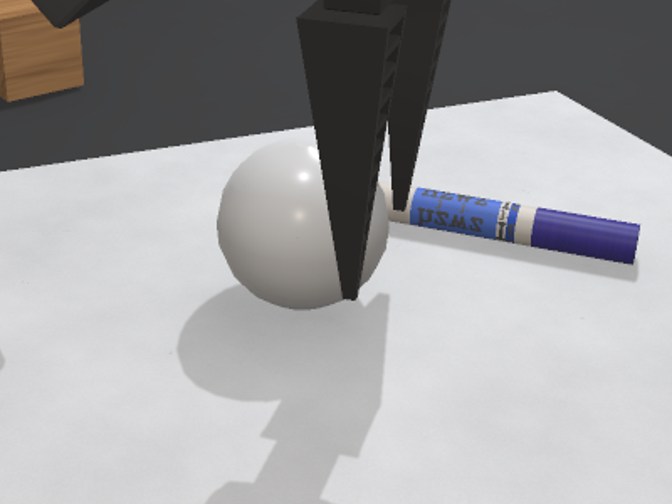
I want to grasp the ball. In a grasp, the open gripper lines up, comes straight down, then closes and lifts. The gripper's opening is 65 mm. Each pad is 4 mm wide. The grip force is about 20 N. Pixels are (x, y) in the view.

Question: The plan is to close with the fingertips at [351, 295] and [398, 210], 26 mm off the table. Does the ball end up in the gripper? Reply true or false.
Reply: false
